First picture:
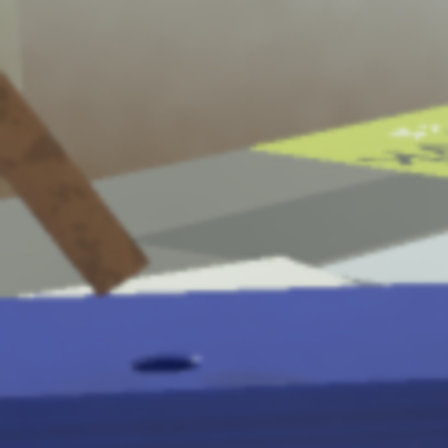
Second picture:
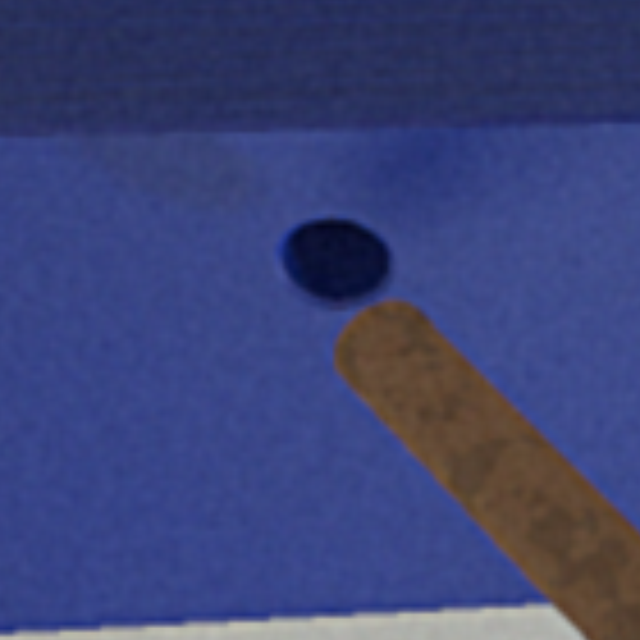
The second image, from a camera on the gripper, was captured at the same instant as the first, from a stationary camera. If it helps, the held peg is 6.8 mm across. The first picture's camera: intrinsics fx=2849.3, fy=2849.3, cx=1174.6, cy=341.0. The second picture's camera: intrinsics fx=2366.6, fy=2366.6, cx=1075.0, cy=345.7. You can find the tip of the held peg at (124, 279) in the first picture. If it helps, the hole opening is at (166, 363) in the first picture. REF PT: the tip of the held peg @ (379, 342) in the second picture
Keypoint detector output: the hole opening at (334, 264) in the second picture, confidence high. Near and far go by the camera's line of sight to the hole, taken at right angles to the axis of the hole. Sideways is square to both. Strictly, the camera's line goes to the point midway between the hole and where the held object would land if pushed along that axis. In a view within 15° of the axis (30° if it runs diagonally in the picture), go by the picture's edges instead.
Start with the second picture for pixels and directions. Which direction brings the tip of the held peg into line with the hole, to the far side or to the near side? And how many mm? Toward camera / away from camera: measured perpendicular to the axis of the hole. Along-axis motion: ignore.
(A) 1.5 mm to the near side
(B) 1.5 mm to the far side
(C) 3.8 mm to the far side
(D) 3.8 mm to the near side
B
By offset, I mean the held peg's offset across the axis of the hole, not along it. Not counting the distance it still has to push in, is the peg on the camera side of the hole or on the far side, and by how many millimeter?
On the camera side, 1.5 mm.
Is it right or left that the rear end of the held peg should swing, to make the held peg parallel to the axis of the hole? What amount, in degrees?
Left, 32°
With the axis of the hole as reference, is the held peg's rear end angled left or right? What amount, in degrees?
Right, 32°
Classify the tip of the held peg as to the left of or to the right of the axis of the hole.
Right
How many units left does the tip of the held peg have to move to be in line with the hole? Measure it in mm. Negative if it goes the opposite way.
+3.6
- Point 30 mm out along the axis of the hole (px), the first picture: (150, 97)
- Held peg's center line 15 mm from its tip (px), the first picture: (36, 167)
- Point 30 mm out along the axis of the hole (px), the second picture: (291, 562)
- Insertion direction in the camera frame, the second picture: [-0.15, -0.63, 0.76]
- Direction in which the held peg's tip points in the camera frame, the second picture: [-0.66, -0.53, 0.54]
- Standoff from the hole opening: 10.0 mm
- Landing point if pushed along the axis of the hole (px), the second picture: (390, 253)
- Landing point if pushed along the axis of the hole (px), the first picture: (129, 366)
